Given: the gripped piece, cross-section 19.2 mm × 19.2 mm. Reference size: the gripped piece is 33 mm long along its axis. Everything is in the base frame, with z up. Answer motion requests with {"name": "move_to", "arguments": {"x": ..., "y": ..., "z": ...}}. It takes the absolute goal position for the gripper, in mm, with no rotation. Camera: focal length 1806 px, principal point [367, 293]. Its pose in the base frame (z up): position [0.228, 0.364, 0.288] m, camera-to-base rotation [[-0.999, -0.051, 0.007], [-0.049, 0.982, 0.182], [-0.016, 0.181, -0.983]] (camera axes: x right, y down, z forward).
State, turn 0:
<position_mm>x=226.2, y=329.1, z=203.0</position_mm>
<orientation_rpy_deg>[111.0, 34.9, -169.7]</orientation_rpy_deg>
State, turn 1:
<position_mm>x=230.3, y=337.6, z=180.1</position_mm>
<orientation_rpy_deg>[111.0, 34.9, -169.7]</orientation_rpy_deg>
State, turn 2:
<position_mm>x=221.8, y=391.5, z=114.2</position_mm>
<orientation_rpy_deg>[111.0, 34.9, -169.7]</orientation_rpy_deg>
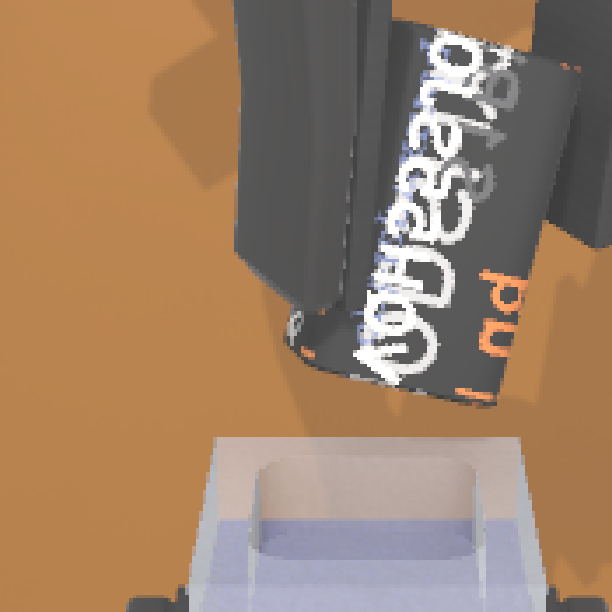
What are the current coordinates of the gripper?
x=221.8, y=391.5, z=114.2
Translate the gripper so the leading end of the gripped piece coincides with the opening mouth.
{"name": "move_to", "arguments": {"x": 223.0, "y": 399.9, "z": 130.1}}
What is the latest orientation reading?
[111.0, 34.9, -169.7]
